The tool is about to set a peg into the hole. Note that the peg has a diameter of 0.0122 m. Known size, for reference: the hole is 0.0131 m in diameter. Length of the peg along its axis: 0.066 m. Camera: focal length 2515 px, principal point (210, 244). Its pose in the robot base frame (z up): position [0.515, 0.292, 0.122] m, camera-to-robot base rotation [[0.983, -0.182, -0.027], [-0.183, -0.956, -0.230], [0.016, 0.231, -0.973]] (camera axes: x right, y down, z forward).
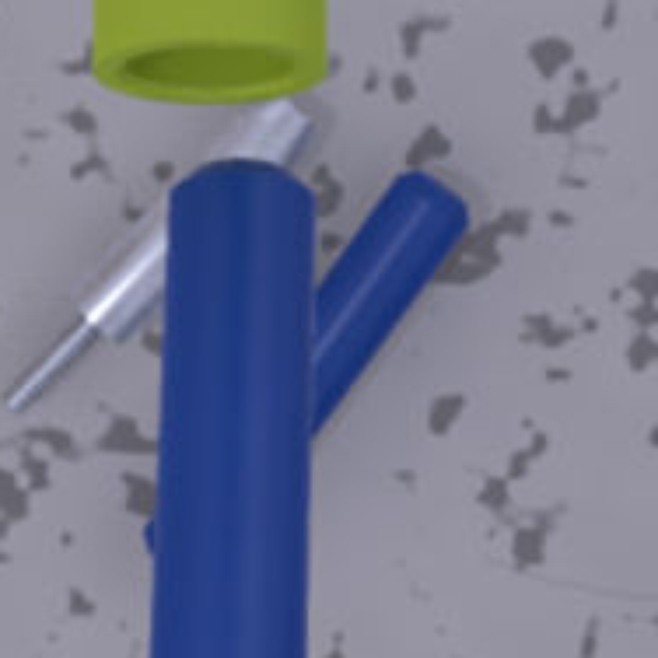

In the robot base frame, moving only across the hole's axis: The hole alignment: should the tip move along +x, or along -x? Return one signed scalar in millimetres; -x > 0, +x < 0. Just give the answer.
2
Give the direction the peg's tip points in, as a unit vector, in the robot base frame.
[0.19, 0.81, -0.55]
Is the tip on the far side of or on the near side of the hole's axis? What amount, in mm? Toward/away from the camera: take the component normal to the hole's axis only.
15 mm to the far side
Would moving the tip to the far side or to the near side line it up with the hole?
near side
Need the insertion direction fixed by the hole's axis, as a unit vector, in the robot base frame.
[0.17, 0.88, -0.43]
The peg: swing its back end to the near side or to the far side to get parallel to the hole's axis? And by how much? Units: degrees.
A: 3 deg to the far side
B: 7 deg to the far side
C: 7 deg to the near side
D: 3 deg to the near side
B
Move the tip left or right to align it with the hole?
left
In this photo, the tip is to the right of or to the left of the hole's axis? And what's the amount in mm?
3 mm right
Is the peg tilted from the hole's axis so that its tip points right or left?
right
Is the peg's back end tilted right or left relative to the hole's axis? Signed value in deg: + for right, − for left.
-2
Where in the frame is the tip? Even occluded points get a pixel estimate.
(242, 176)
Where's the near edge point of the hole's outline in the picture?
(209, 49)
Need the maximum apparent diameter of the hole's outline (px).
169
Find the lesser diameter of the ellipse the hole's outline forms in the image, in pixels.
48
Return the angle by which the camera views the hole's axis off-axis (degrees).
74
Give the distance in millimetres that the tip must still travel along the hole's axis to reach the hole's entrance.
4 mm
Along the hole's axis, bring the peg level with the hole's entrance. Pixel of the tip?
(242, 125)
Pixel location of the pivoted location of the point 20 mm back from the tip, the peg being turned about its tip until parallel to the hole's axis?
(243, 417)
